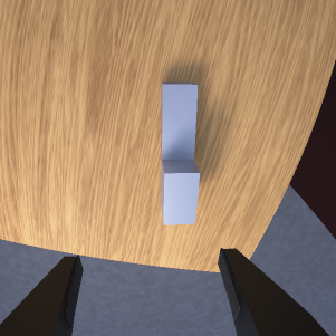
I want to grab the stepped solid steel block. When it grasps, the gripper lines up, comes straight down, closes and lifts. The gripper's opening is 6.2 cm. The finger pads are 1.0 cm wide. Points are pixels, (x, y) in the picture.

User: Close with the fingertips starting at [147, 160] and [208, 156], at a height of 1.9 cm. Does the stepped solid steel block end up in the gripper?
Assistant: Yes
